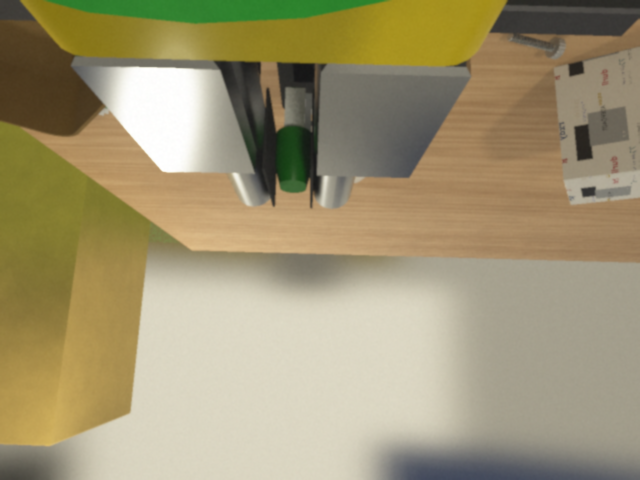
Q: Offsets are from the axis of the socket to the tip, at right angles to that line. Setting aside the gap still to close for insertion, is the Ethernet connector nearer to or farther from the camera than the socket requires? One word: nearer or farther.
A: farther
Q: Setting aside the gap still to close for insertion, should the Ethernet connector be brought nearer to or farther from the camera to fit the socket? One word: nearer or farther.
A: nearer
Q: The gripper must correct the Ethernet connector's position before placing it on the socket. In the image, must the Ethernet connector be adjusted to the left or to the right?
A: To the right
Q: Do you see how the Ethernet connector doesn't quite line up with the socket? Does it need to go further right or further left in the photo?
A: It needs to go further right.
